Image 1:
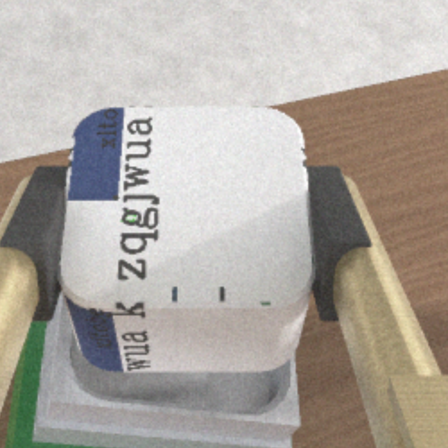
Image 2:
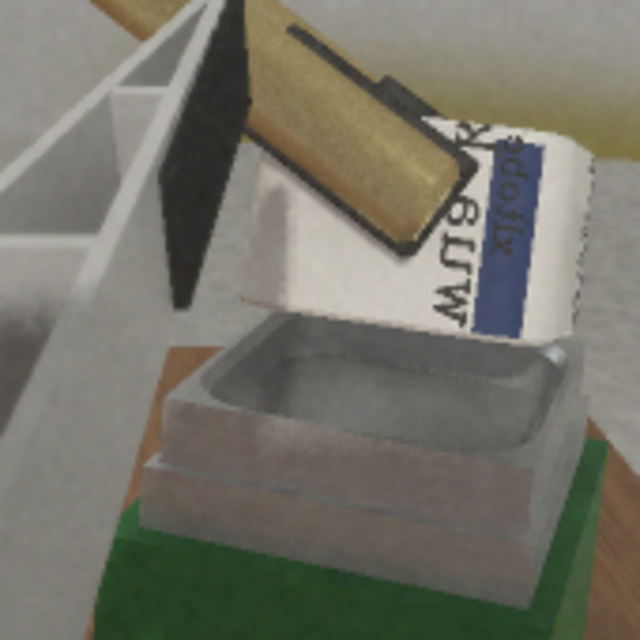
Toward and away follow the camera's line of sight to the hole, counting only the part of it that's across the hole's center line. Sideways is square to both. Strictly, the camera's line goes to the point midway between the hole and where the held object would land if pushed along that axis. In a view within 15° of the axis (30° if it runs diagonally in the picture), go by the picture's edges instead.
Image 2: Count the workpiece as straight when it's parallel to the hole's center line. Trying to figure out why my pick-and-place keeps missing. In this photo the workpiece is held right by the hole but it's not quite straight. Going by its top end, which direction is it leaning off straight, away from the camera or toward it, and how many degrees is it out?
Away from the camera, 15°
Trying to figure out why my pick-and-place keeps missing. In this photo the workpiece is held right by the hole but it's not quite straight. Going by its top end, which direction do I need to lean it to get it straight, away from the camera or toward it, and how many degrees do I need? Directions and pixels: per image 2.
Toward the camera, 15°
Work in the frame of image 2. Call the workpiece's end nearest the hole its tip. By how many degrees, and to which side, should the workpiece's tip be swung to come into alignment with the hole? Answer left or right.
2 degrees, right
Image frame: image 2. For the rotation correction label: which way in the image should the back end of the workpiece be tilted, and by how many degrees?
Left, 2°
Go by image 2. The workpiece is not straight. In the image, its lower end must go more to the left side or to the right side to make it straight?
right
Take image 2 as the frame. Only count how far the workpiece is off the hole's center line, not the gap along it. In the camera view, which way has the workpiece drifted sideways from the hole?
To the right
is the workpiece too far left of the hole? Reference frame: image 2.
no
